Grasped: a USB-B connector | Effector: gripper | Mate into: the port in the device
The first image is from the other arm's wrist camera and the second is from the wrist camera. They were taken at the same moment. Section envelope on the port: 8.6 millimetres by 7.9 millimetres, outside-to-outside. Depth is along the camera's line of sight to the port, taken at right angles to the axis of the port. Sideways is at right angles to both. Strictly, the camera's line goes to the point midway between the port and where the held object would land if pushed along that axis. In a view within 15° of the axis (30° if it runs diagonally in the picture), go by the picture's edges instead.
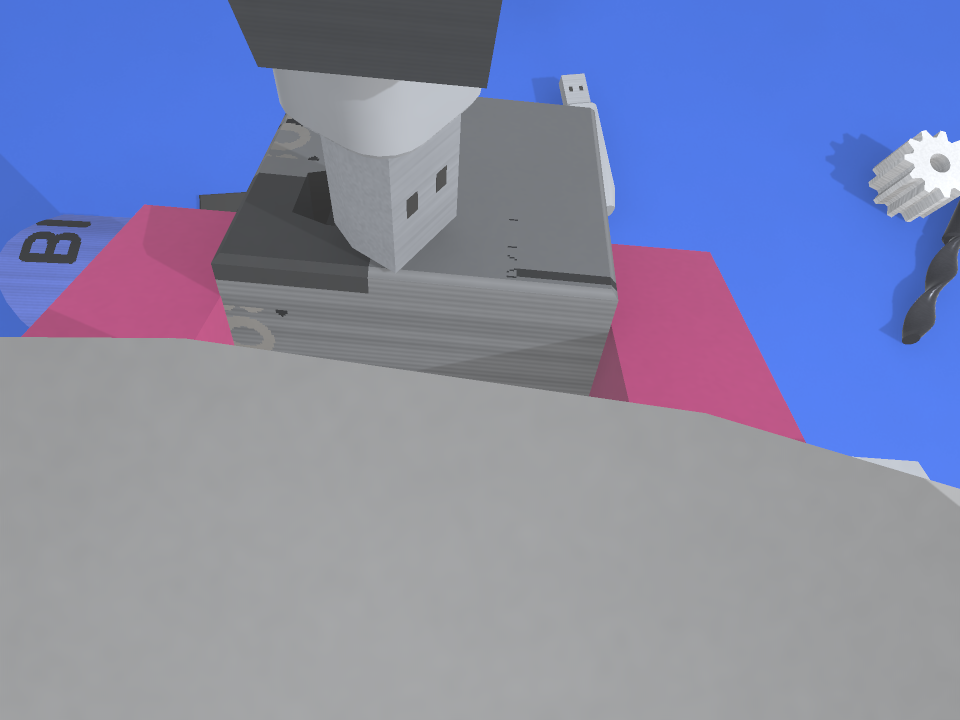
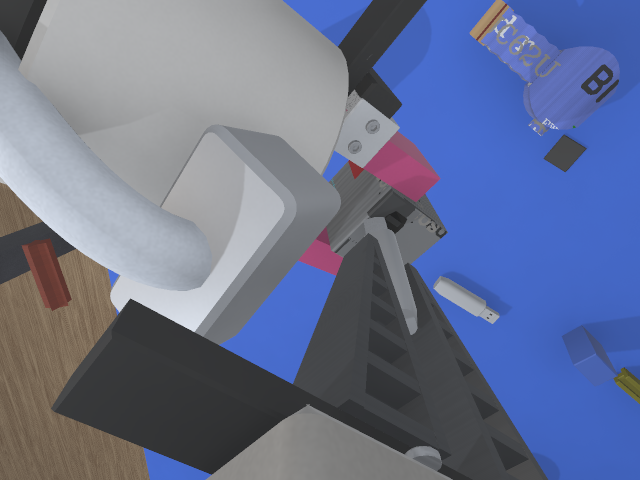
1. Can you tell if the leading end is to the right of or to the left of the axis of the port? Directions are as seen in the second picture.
left
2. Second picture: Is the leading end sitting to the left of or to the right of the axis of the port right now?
left
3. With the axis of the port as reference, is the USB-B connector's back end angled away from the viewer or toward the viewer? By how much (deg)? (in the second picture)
toward, 7°
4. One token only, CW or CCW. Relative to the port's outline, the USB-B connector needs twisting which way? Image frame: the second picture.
CCW
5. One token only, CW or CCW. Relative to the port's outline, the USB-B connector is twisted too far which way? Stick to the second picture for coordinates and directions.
CW
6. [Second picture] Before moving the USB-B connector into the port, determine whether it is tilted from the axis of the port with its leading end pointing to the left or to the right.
right
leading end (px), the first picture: (391, 225)
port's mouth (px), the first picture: (345, 196)
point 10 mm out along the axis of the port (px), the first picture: (335, 85)
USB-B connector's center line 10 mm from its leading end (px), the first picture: (385, 122)
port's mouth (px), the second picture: (393, 222)
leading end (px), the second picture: (376, 226)
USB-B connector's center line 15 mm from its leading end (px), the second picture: (381, 249)
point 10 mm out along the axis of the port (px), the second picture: (401, 239)
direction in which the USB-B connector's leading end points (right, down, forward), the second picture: [0.00, -0.54, 0.84]
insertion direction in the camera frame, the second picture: [-0.11, -0.61, 0.78]
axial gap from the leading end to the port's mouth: 0.9 mm
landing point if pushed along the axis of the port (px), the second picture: (375, 224)
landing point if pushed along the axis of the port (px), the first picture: (391, 233)
